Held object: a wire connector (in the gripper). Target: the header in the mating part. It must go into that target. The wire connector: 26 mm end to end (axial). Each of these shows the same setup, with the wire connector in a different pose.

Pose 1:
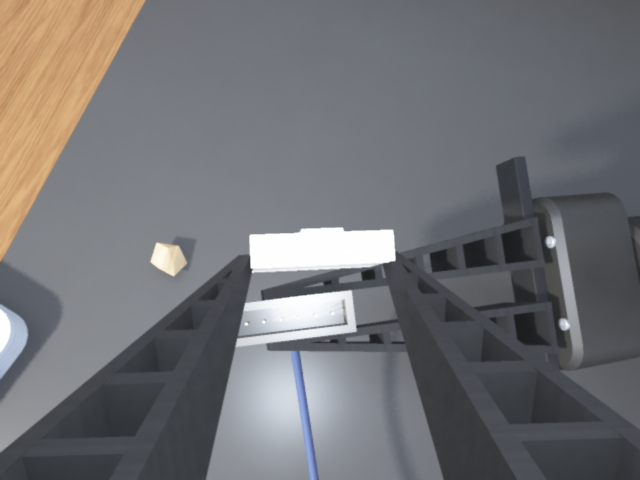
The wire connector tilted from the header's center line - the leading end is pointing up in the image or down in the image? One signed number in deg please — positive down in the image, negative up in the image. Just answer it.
+1
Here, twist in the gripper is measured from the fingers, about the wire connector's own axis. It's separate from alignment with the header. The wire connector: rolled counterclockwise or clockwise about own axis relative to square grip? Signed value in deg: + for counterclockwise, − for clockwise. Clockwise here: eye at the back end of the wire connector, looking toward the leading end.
+1
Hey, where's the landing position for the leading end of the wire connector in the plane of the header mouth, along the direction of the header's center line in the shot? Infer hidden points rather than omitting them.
(309, 258)

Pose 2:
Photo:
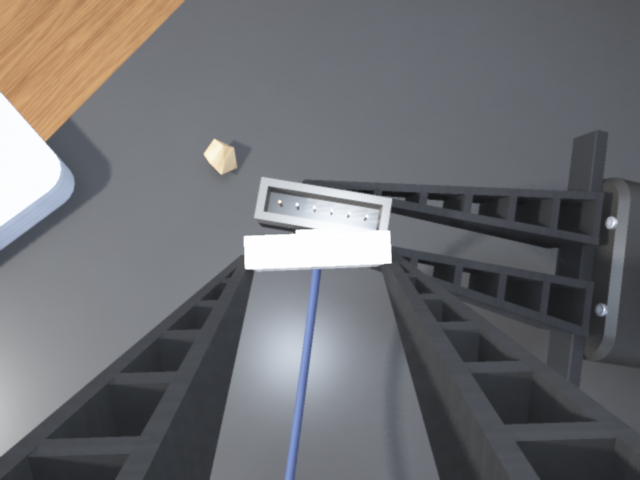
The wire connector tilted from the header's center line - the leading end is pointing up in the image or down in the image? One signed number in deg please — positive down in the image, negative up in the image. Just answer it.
0
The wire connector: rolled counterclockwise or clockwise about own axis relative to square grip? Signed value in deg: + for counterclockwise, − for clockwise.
+1
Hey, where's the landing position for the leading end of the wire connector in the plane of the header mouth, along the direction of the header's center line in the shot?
(316, 256)

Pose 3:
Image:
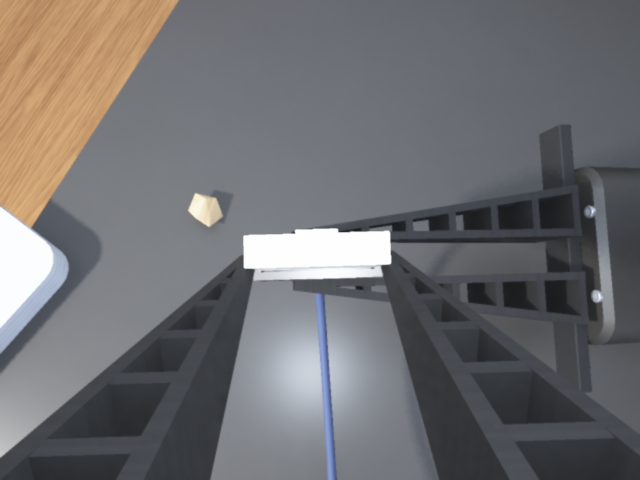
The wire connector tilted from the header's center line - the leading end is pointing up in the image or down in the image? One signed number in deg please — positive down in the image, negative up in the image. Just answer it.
0
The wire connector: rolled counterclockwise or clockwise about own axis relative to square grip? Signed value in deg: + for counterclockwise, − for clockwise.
0
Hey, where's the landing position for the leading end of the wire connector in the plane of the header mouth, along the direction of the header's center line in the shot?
(317, 257)

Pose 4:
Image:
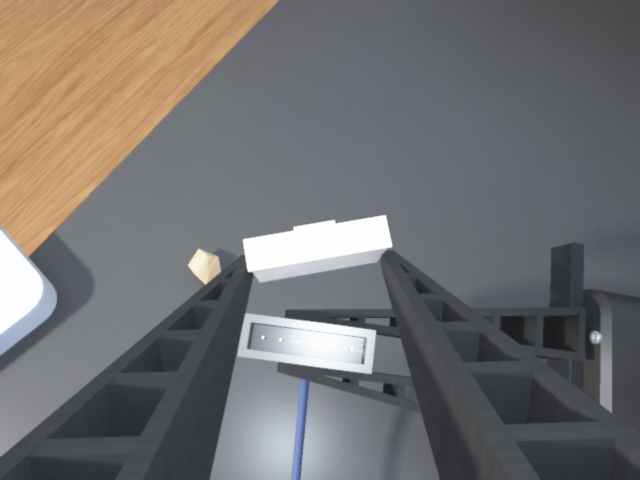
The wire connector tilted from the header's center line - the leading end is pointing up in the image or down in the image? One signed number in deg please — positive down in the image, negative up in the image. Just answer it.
0
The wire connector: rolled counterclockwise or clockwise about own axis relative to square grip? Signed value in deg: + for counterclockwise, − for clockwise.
+8
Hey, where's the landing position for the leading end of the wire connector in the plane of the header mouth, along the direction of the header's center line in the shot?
(316, 263)

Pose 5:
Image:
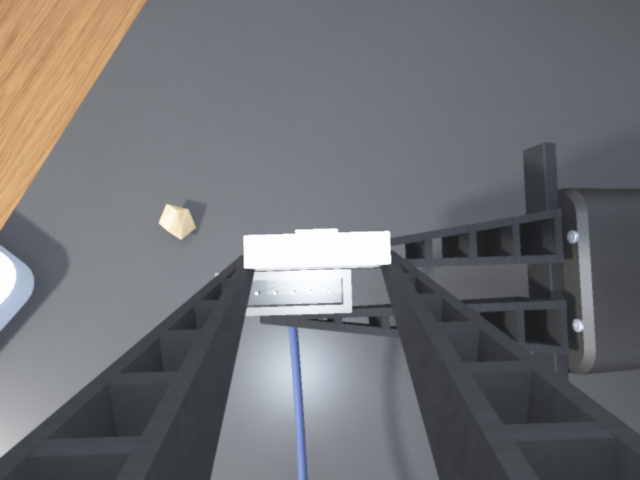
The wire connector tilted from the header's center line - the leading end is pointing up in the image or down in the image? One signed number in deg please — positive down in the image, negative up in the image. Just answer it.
+2
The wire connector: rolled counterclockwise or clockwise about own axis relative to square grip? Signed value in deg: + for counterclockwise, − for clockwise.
0
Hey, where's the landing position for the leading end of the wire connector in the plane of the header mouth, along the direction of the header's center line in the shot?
(317, 256)

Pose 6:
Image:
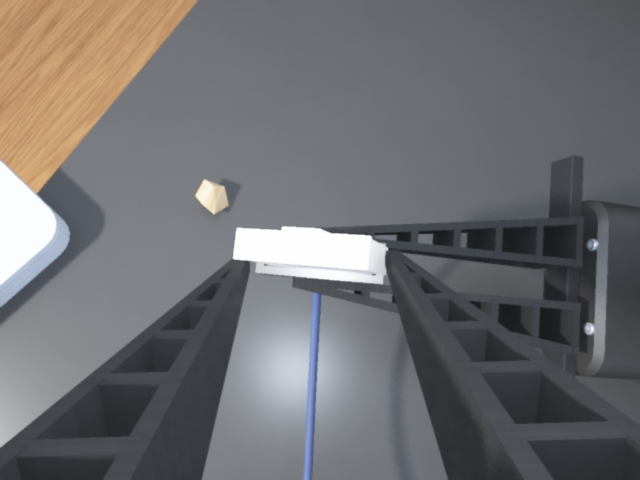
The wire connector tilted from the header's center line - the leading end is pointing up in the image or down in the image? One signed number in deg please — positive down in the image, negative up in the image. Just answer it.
+2
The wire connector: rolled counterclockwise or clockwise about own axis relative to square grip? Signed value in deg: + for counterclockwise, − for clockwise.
-8
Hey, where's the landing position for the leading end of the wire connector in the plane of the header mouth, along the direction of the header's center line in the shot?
(327, 259)

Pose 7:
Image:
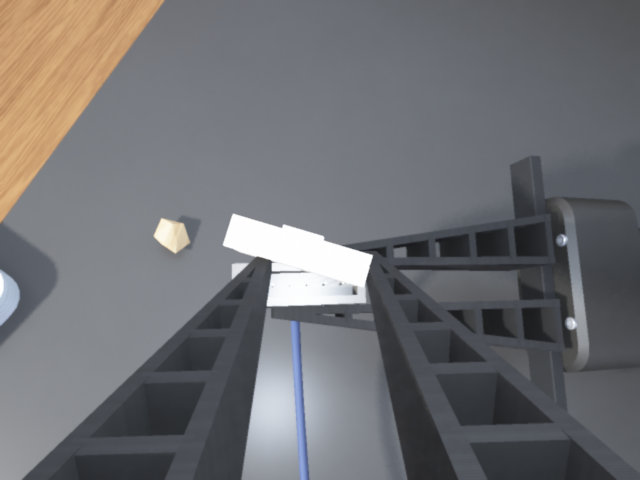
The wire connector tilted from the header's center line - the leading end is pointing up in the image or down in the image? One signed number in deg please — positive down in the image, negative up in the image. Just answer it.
-4
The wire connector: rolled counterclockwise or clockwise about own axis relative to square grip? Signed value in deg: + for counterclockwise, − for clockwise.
-18
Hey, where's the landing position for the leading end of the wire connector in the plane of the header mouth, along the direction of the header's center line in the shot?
(300, 258)
